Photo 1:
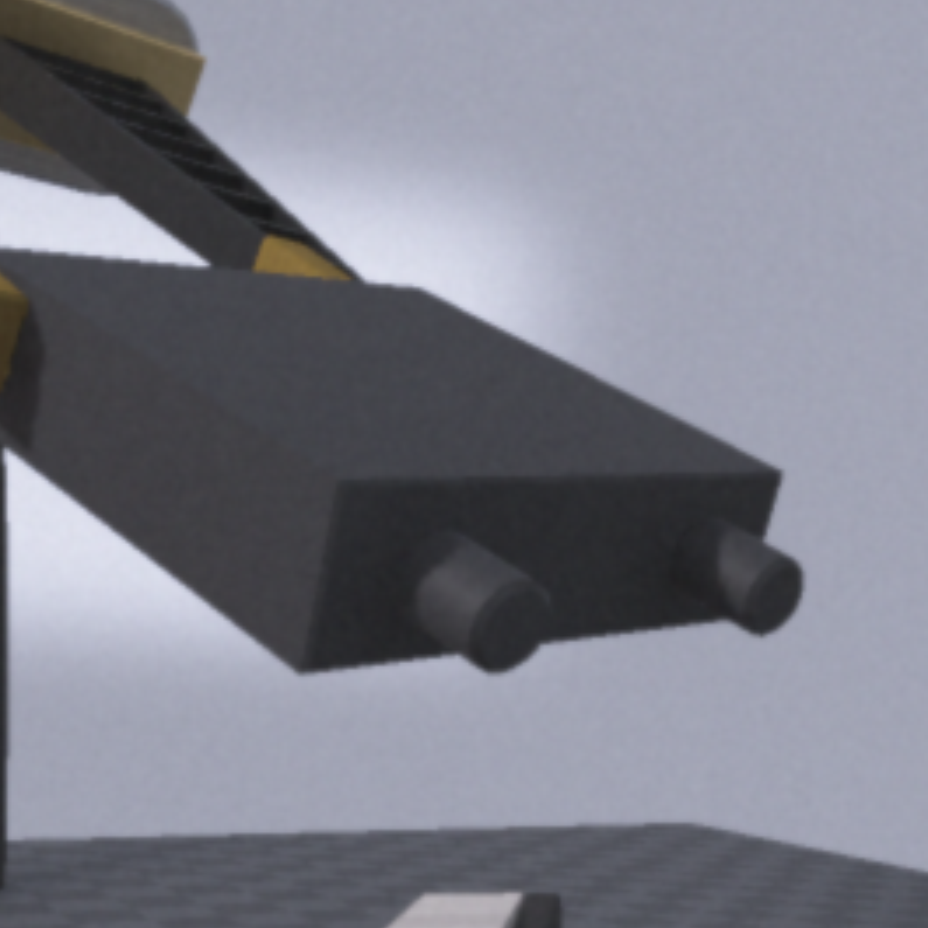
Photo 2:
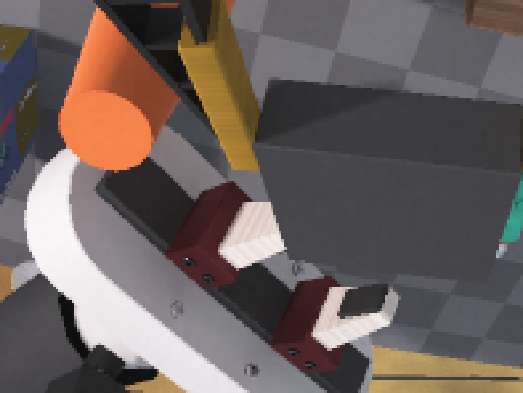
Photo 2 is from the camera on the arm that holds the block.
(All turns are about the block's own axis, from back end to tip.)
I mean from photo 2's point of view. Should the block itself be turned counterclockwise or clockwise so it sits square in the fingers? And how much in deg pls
7 degrees counterclockwise
